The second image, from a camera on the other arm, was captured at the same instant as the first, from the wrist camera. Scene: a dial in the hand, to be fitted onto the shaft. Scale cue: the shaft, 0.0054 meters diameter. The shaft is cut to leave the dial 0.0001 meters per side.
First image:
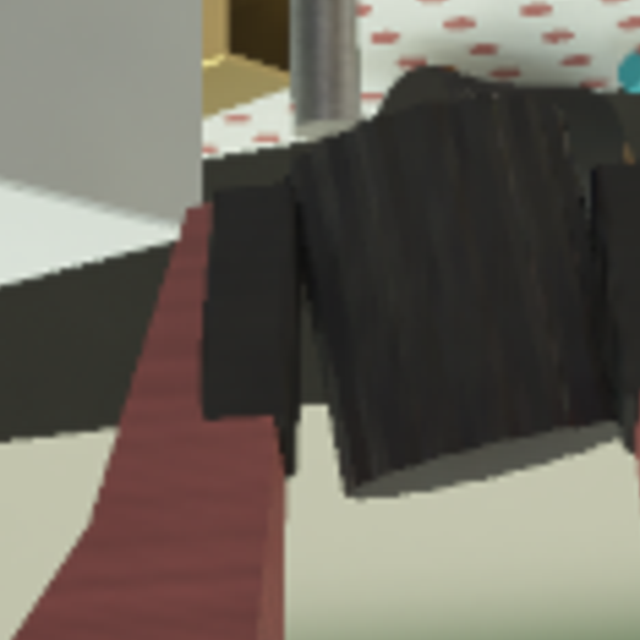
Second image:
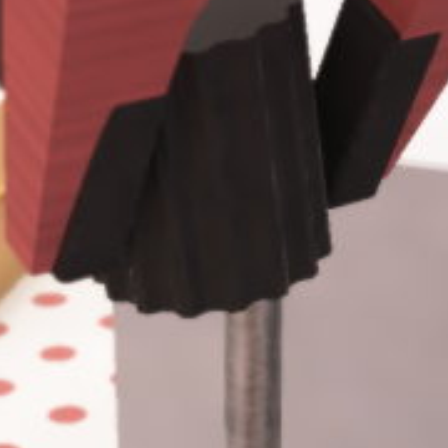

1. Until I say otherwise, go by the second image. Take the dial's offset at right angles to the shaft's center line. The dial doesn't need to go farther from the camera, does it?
Yes, it does.

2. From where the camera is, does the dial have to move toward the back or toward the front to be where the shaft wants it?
back

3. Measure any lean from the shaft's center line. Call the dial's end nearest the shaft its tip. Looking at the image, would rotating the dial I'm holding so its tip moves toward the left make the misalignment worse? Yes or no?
No

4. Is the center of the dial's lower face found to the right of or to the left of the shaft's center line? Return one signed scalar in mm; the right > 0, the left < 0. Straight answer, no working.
-4

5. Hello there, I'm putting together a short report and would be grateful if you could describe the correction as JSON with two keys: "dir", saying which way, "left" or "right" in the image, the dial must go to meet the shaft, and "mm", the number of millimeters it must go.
{"dir": "right", "mm": 4}

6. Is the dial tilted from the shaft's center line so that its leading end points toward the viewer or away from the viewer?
Away

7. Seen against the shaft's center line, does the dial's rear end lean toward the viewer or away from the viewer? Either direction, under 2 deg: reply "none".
Toward

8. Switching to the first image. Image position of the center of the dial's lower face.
(425, 148)

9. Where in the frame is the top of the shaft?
(327, 131)

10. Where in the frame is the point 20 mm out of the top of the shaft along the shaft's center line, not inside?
(336, 399)

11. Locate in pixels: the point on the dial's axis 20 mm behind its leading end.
(486, 422)

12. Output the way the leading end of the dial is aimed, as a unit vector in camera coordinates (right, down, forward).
[-0.22, -0.90, 0.38]

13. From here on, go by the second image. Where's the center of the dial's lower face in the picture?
(211, 254)

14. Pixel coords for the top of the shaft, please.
(253, 252)

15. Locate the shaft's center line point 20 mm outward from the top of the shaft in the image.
(254, 35)

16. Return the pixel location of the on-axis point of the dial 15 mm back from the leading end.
(187, 93)

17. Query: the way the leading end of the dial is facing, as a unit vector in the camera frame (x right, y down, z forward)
[0.11, 0.83, 0.55]

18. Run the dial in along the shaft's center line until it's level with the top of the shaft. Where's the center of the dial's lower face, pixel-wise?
(212, 287)

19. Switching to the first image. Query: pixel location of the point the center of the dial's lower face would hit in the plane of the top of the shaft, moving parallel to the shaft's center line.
(423, 108)
